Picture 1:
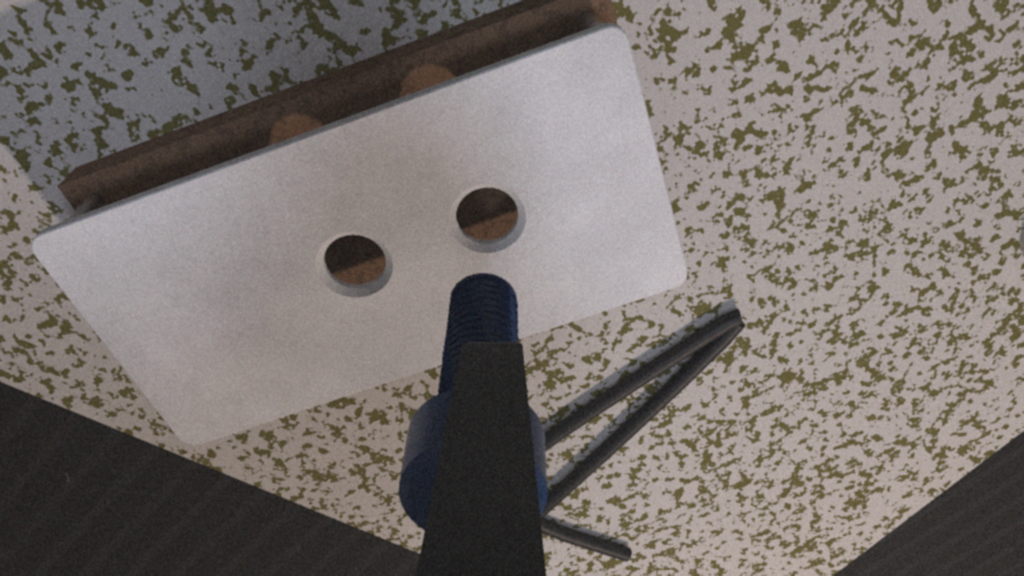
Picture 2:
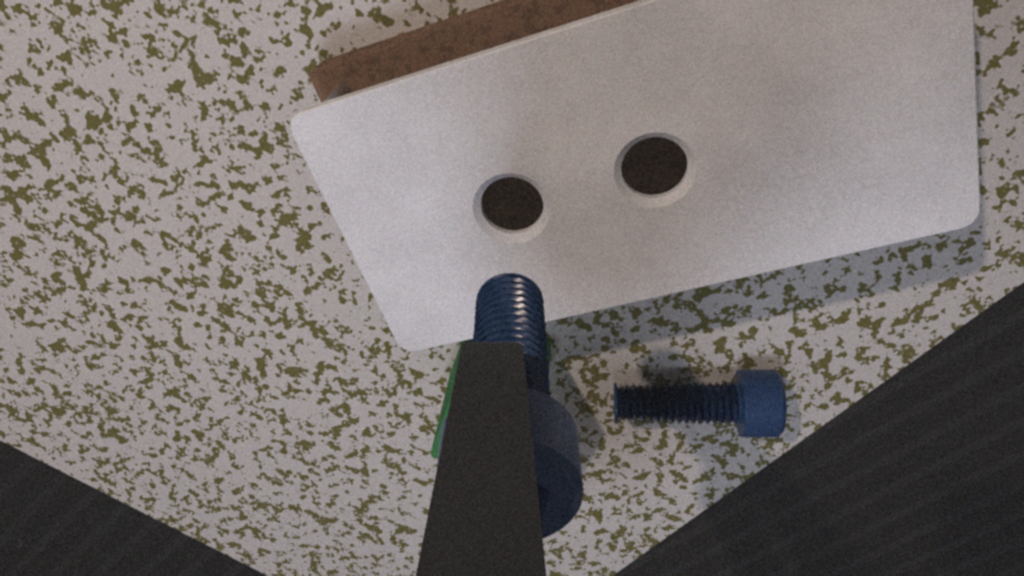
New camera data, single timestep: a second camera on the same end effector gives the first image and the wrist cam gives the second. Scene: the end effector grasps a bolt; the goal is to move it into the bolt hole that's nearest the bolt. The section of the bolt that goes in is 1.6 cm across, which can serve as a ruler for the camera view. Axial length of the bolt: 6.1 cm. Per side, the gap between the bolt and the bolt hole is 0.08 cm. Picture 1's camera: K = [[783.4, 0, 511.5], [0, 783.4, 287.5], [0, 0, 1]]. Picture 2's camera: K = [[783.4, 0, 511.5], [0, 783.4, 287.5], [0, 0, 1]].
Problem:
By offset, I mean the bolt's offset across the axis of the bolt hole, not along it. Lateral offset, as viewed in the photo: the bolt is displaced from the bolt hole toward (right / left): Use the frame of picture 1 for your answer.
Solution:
Left
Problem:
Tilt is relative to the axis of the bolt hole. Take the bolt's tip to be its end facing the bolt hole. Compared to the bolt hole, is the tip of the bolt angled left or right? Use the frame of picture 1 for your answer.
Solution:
Right.
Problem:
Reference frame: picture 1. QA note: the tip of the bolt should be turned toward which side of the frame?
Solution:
Left
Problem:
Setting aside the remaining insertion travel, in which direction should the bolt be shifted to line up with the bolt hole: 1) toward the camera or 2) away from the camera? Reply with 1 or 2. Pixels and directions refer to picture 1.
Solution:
2
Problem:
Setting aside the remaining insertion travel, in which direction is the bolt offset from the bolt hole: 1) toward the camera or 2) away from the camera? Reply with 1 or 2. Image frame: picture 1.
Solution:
1
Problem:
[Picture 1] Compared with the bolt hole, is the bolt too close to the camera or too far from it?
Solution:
Too close
